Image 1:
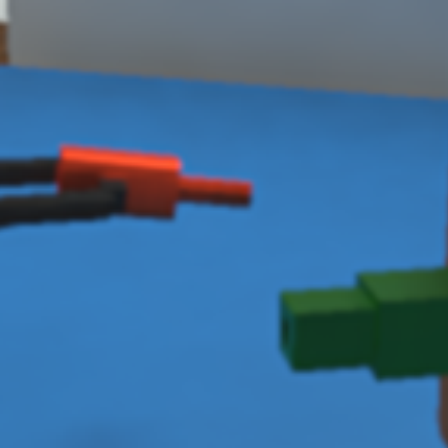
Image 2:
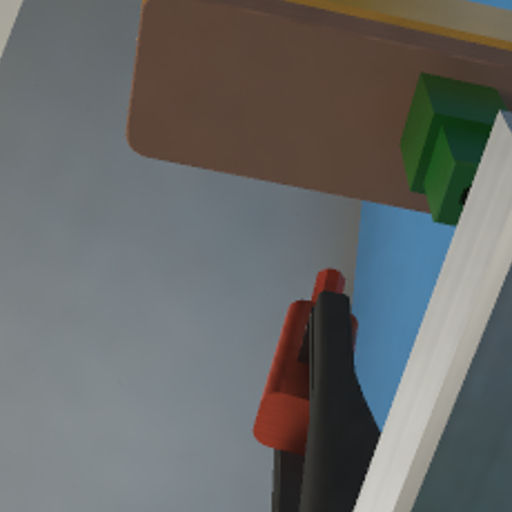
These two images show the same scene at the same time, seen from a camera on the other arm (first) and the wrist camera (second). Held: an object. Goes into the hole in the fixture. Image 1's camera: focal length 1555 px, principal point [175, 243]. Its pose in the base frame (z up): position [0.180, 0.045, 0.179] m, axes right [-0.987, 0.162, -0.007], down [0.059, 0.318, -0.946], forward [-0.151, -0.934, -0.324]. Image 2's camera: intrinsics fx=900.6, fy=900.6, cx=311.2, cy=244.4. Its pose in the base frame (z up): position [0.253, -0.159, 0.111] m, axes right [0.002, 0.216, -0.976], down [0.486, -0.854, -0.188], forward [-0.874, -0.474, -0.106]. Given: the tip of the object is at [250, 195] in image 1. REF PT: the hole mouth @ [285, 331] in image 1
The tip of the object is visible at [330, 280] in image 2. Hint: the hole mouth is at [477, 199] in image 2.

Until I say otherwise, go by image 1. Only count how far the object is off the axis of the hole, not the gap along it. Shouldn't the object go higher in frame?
No
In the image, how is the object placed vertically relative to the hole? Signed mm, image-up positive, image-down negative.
+26.2 mm
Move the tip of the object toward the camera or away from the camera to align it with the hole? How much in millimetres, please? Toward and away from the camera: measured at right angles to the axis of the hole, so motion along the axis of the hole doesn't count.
10.8 mm toward
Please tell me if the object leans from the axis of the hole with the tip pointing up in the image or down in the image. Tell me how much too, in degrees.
8.3° down
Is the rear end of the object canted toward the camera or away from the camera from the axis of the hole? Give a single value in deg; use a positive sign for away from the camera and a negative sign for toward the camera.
0.9
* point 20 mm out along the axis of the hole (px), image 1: [179, 339]
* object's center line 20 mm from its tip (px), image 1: [148, 186]
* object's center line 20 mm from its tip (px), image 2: [314, 350]
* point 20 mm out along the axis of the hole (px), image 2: [499, 258]
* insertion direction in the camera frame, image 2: [0.00, -0.49, 0.87]
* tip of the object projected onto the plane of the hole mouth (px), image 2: [330, 271]
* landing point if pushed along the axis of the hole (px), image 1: [264, 194]
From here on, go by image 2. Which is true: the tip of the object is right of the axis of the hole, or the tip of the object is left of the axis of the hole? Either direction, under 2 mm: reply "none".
left
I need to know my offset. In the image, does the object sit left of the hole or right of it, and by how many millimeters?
Left of it, 27.0 mm
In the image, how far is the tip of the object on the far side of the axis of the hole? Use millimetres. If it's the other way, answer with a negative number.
8.7
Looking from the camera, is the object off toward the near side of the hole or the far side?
Far side
